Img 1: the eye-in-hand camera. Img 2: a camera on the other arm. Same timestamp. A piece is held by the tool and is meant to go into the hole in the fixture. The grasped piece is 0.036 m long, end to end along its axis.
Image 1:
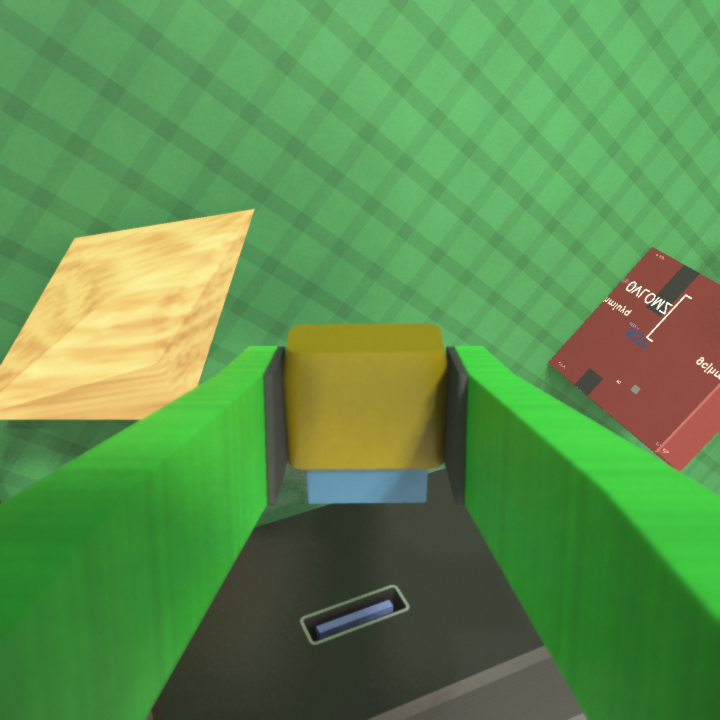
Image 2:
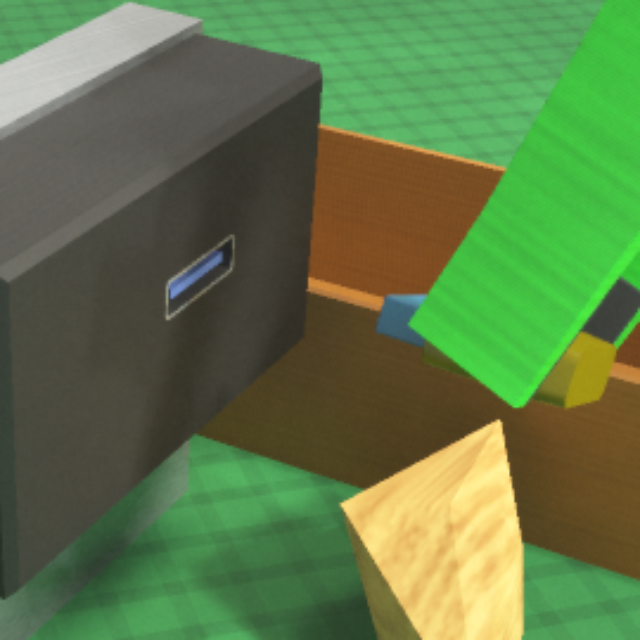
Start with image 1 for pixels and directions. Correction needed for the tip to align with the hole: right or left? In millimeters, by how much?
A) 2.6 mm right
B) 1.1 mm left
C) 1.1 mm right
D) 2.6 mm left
D
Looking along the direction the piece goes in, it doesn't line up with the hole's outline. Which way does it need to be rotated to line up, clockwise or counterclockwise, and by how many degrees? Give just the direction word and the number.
counterclockwise 25
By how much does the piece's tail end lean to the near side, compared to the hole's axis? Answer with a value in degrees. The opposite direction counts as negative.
-1
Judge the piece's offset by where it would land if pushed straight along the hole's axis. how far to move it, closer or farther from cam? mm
farther, 5.2 mm
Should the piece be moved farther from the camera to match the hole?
Yes
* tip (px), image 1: (366, 492)
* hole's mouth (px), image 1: (355, 613)
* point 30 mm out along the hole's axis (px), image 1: (354, 519)
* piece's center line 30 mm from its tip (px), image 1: (365, 364)
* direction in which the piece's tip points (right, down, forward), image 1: [0.01, 0.85, 0.52]
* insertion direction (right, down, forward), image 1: [0.00, 0.84, 0.54]
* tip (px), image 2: (402, 312)
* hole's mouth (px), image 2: (200, 276)
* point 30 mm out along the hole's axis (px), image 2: (339, 320)
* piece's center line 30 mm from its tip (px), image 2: (560, 365)
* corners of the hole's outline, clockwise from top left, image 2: (167, 284), (232, 236), (231, 268), (167, 317)
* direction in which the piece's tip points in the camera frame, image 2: [-0.85, -0.32, 0.42]
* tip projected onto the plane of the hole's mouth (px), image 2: (200, 250)
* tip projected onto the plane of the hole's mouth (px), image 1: (366, 632)
